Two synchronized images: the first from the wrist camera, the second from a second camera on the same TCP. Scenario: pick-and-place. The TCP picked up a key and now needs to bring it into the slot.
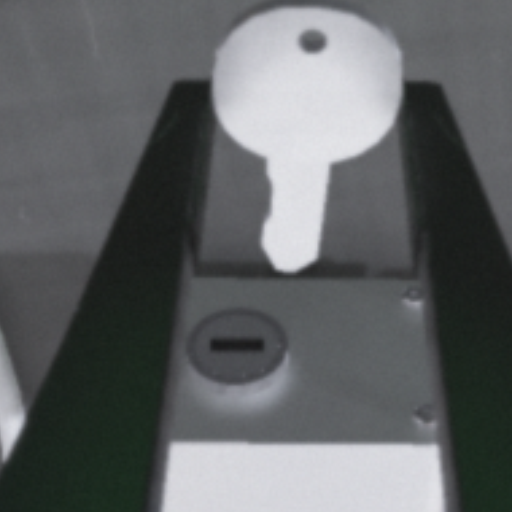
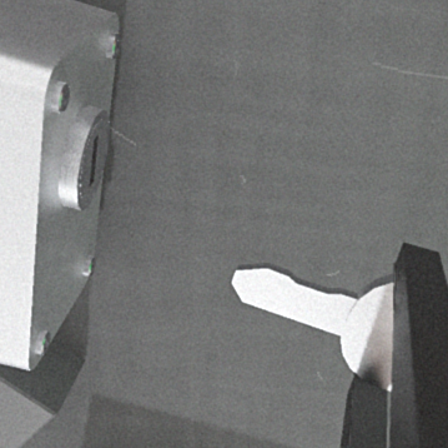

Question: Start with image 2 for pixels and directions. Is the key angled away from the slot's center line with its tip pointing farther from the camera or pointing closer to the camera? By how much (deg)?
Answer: Closer, 2°

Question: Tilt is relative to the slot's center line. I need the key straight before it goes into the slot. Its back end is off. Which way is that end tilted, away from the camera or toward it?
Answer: Away from the camera.

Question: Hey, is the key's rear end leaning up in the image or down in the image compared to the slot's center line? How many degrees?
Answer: Down, 5°

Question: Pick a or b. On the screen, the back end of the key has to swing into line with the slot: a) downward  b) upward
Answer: b

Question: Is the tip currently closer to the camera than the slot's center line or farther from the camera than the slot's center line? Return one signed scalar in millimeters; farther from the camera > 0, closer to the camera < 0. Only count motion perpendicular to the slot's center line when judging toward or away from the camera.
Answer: -4

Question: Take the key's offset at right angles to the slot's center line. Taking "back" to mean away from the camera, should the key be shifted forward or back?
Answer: back

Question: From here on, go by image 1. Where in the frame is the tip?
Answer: [285, 265]

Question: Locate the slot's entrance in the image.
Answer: [237, 345]

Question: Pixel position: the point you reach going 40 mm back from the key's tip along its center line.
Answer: [310, 52]

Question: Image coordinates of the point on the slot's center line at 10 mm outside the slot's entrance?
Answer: [235, 305]

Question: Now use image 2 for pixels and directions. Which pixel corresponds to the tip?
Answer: [235, 273]

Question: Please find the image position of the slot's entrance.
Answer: [93, 160]

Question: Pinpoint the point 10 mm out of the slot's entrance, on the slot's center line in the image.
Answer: [149, 176]

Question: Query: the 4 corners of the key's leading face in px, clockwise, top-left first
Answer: [238, 264], [234, 276], [231, 282], [236, 271]

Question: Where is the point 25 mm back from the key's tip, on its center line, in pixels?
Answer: [361, 318]

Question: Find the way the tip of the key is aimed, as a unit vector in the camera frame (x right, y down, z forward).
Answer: [-0.92, -0.32, -0.21]

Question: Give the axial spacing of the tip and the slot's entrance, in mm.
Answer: 29 mm

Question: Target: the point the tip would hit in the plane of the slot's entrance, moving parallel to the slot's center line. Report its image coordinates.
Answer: [71, 230]

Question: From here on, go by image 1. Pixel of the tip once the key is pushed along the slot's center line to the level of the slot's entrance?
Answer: [286, 390]

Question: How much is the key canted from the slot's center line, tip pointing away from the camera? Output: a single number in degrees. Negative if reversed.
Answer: 1
